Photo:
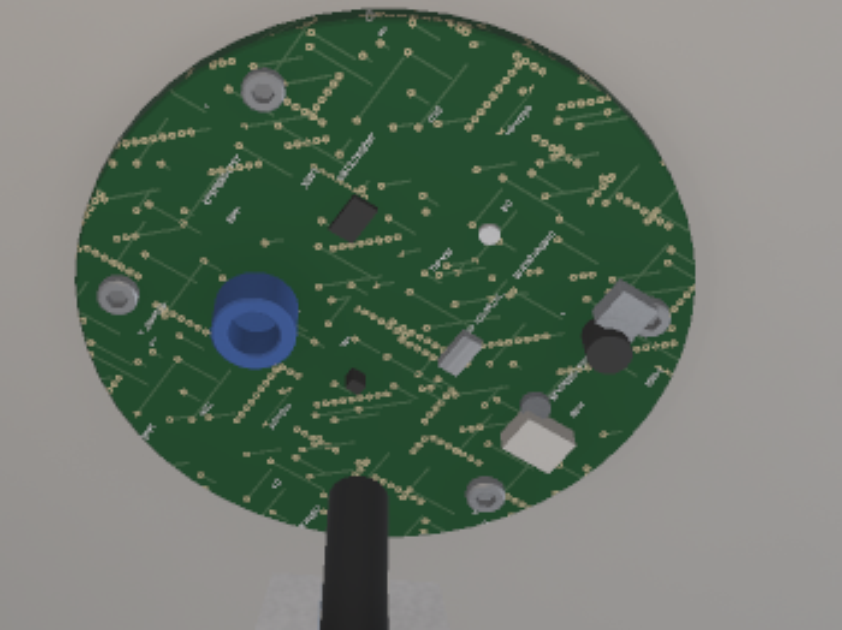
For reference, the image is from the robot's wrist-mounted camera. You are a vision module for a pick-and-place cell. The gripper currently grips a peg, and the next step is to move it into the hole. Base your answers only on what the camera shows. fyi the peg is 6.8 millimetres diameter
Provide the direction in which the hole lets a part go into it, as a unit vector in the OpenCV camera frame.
[0.04, -0.41, 0.91]
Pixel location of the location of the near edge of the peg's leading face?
(360, 476)
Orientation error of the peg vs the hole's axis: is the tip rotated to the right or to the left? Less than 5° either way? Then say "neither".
neither
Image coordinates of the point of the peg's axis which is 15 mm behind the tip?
(354, 596)
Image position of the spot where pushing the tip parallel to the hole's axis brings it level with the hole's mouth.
(358, 205)
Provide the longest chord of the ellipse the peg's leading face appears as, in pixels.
48 px
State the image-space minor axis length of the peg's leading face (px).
37 px
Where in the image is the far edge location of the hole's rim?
(252, 356)
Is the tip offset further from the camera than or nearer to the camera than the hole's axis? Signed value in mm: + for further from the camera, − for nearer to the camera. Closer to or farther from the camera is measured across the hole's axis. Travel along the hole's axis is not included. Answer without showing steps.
-25.9
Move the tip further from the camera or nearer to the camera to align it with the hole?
further
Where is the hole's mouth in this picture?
(253, 335)
